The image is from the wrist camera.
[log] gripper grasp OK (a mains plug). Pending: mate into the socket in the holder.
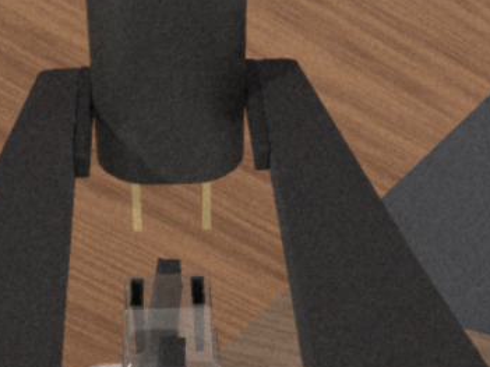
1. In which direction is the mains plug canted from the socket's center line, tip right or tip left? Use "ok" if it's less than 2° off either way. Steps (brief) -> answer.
Tip at [171, 220]
30 mm back along its center line: [168, 81]
If it were straight, that would be at [165, 89]
The difference has a component of 3.4 px right
At about 5.85 px/mm, that's 3.4 / 5.85 = 0.6 mm
Its rear end leans asin(0.6 / 30) = 1° that way, so its tip points left
=> ok
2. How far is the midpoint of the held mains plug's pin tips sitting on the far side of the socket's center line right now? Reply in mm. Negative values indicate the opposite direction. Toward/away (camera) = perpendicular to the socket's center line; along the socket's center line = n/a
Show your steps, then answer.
Tip at [171, 220], socket at [167, 291]
Gap along the axis ≈ 24.6 mm
Pushed straight in, it lands at [176, 310]
Its miss has a component of 20.2 px closer to the camera
Scale that way ≈ 3.77 px/mm
Offset = 20.2 / 3.77 = 5.4 mm
=> -5.4
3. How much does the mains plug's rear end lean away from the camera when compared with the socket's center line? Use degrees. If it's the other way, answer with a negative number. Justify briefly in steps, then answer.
If it were straight, the mains plug would be seen about 47° from end-on
It's seen about 52° from end-on
Its rear end leans 52 - 47 = 5° farther from the camera, so its tip points closer to the camera
=> +5
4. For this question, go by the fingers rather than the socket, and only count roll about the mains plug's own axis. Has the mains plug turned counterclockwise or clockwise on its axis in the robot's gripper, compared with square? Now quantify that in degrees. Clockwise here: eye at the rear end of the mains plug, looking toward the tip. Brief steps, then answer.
Across its tip, its midline runs from [134, 221] to [209, 219]
Square in the fingers, that would run from [134, 221] to [209, 219]
So it's rolled about 0°
=> 0°
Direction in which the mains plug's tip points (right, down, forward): [0.04, 0.89, 0.46]
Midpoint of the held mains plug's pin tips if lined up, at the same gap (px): [162, 201]
